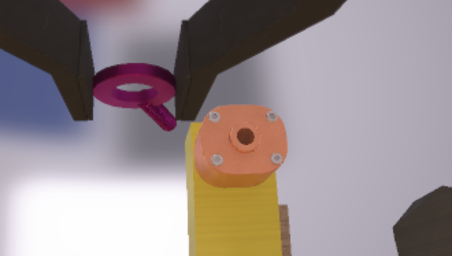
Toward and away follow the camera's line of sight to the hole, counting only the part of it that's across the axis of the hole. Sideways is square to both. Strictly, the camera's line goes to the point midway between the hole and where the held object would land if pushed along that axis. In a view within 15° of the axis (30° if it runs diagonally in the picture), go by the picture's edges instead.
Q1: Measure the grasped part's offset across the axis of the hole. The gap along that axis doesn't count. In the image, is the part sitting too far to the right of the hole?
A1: No
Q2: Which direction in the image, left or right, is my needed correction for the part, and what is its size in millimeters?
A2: Right, 27.3 mm
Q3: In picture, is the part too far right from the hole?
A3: No
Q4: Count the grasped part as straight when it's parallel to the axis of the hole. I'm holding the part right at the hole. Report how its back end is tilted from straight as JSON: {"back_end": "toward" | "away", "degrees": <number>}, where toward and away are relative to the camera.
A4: {"back_end": "toward", "degrees": 11}
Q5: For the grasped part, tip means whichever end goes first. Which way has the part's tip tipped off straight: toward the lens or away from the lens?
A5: Away from the lens, by 11°.
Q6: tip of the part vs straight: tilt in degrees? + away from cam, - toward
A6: +11°
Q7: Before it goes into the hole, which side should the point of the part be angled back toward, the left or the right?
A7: It should be angled back toward the left.
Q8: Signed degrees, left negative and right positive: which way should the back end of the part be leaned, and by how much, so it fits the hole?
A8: +19°
